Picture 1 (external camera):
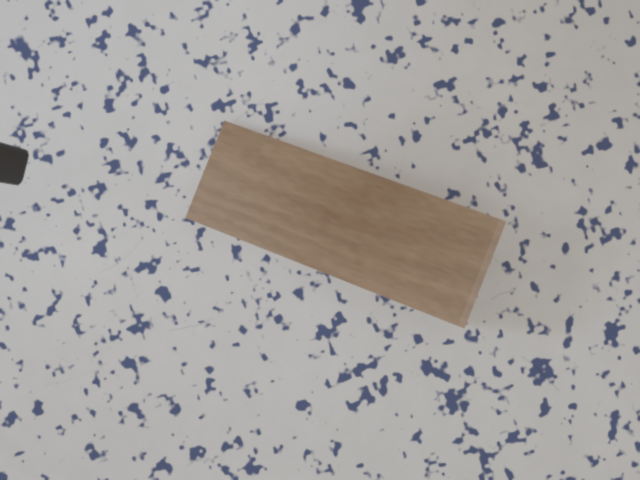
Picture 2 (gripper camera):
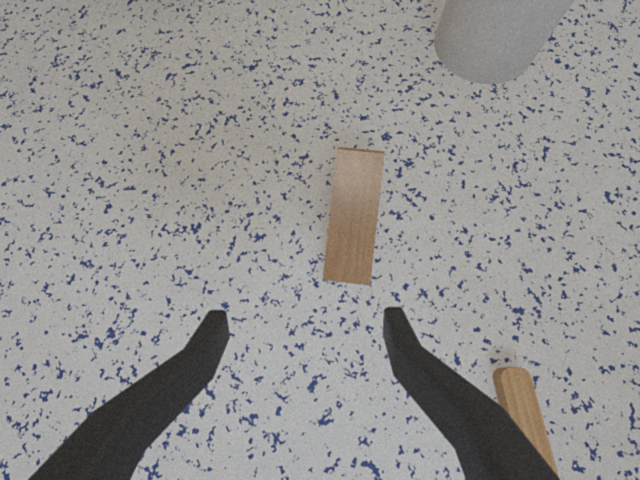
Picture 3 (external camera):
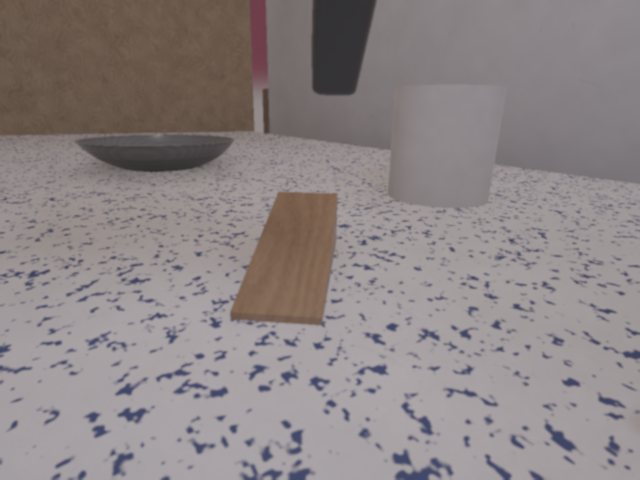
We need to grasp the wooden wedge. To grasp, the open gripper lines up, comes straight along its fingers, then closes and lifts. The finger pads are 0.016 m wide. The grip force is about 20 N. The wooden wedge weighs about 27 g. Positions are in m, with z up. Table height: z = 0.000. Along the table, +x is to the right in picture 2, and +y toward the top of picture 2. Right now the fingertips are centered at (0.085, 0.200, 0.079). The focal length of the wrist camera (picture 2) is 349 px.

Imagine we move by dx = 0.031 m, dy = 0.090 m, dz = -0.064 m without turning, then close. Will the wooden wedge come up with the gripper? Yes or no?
Yes

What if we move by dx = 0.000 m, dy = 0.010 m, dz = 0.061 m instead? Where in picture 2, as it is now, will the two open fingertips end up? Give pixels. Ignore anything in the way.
(174, 271) and (412, 267)

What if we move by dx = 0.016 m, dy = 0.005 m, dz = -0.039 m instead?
(277, 321) and (401, 319)
